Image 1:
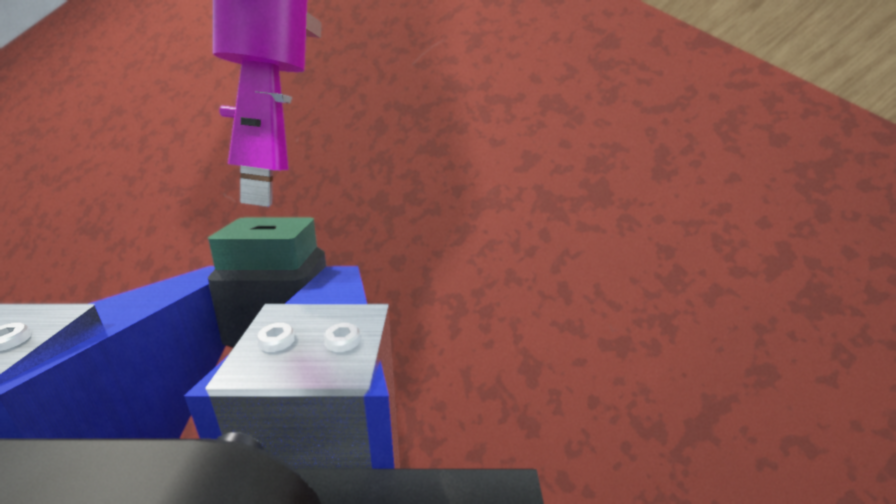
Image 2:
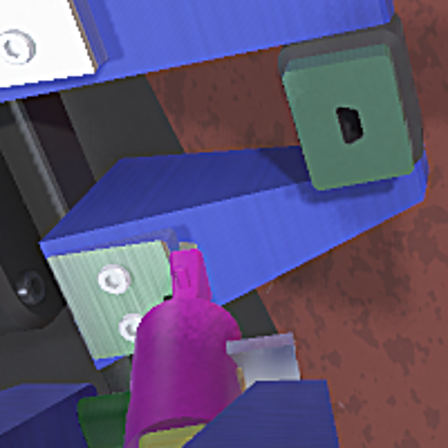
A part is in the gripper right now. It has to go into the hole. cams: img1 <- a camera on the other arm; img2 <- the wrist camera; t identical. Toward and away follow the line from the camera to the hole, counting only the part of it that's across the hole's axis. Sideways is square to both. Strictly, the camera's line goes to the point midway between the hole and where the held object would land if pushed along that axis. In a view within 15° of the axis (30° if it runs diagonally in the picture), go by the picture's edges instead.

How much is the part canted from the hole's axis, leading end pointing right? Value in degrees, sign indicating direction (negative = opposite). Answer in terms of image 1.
-9

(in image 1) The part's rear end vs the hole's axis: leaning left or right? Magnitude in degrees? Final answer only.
9 degrees right

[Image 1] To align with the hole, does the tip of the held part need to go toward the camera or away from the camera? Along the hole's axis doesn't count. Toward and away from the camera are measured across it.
Away

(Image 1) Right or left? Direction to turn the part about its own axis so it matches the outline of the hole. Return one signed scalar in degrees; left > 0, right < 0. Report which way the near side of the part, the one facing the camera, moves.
-8

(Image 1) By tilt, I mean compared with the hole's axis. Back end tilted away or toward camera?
away
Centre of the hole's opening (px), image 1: (264, 227)
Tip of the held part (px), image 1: (258, 203)
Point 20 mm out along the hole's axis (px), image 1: (247, 124)
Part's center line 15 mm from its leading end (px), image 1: (260, 94)
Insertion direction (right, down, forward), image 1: [0.00, 0.93, 0.36]
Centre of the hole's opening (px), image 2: (350, 124)
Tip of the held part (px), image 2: (191, 255)
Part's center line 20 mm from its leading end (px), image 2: (189, 345)
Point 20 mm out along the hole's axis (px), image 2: (342, 178)
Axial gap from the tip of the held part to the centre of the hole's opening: 10.7 mm
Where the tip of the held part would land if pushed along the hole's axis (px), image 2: (206, 222)
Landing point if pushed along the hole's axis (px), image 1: (269, 271)
